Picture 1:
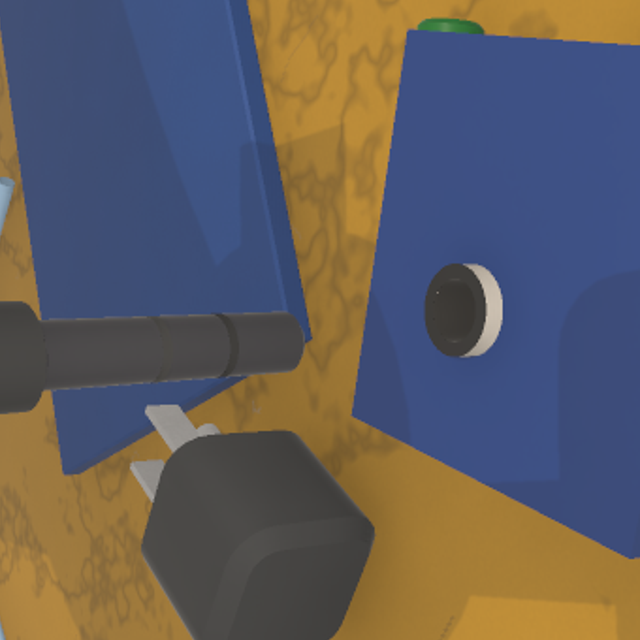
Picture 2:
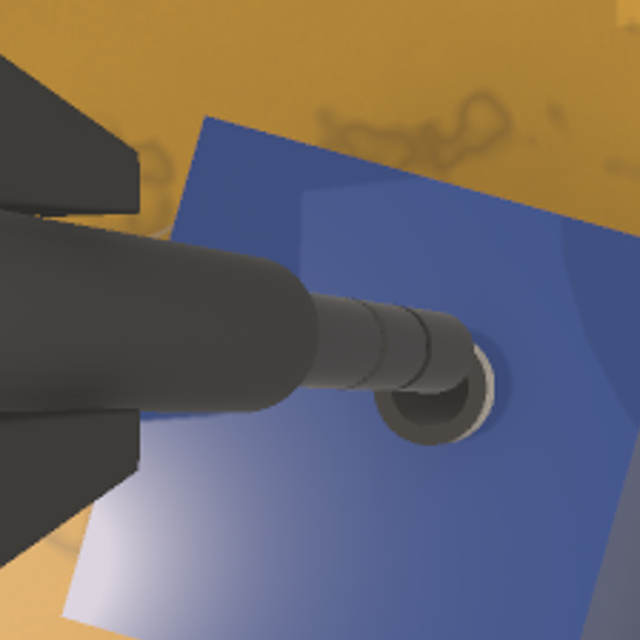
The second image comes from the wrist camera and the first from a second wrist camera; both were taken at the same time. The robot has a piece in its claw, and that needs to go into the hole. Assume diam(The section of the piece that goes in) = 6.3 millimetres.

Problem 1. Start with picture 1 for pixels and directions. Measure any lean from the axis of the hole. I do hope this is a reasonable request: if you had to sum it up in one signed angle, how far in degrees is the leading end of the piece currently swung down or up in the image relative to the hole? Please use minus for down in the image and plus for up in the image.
+2°
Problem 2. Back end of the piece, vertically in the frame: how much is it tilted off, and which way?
2°, down
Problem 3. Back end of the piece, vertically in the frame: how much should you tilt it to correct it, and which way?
2°, up
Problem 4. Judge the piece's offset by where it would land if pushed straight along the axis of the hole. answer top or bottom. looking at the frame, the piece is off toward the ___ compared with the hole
bottom
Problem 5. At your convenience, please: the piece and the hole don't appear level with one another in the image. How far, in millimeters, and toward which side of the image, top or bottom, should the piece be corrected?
Toward the top, 3.3 mm
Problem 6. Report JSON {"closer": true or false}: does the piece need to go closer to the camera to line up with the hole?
{"closer": true}
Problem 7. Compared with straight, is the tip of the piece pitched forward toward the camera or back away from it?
The tip is pitched back away from the camera.
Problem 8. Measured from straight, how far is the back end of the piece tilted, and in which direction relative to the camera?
4°, toward the camera
